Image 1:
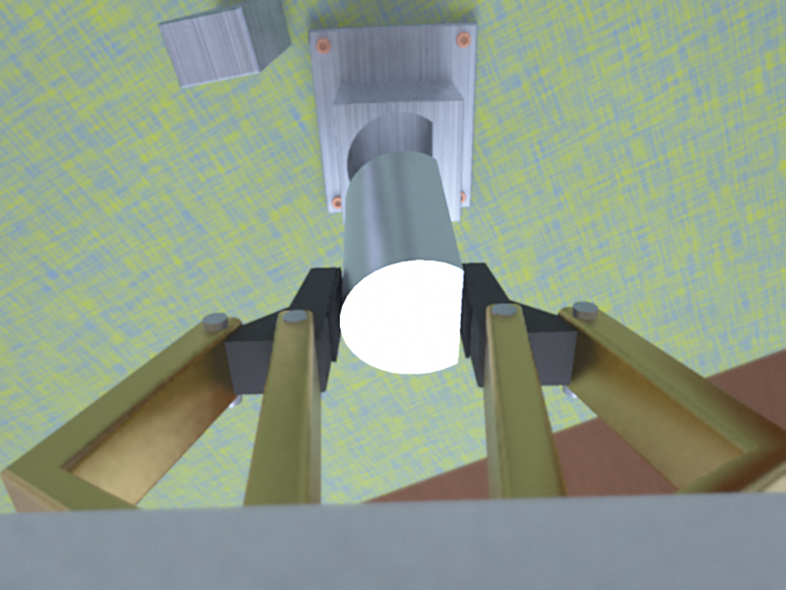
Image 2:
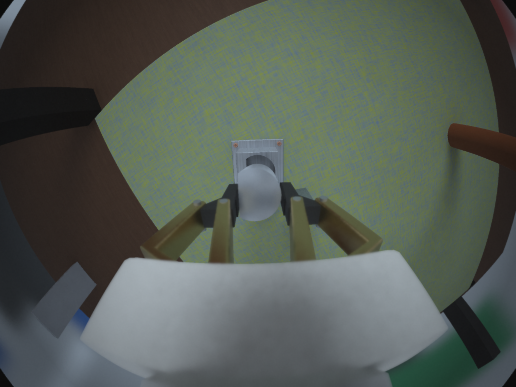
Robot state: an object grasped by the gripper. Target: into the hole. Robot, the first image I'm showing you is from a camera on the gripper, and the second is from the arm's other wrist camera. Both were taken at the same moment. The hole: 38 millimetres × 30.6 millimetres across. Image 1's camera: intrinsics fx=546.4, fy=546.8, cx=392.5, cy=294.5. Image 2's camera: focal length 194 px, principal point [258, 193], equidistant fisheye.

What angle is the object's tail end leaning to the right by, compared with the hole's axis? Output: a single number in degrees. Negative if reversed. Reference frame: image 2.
-2
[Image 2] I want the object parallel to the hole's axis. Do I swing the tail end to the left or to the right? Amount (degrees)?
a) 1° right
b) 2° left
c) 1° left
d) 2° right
d
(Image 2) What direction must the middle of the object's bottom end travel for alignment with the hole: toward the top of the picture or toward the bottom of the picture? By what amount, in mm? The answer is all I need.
0 mm
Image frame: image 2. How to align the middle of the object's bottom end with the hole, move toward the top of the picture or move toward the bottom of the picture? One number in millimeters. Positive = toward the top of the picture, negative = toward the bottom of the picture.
0
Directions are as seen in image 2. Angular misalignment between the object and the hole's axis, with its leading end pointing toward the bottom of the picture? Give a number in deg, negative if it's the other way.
9
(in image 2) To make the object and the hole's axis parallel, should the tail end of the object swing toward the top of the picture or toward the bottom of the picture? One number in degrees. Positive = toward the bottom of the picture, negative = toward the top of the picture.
9
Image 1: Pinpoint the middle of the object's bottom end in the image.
[402, 204]
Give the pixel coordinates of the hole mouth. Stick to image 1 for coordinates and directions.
[400, 166]
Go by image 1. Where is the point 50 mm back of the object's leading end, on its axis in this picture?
[416, 318]
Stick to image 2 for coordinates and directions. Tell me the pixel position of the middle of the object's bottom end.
[257, 183]
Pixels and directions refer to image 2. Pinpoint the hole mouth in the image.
[257, 172]
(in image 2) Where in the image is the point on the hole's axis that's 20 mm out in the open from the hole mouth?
[257, 177]
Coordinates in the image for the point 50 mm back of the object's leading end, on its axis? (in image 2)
[254, 195]
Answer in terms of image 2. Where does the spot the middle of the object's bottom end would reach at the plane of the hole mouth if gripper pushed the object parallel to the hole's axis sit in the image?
[257, 172]
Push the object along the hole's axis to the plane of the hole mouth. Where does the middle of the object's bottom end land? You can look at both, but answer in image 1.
[399, 166]
